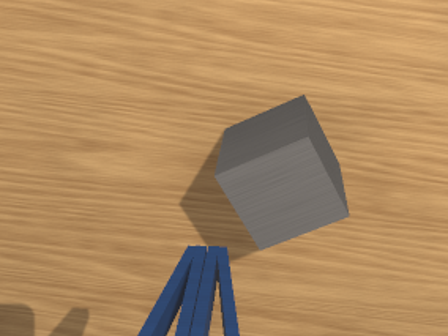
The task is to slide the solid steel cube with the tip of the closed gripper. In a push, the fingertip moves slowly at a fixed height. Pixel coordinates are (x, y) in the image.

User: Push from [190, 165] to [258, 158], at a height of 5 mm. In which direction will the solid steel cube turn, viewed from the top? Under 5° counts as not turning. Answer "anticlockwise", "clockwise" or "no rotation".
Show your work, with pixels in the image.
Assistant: In the image, it goes mostly right.
The center of mass is at [283, 169]. Projected to the push's height, it's at [283, 153].
The push's line passes through the center of mass.
Pushing right, through the center of mass, slides it with almost no turn.
Answer: no rotation
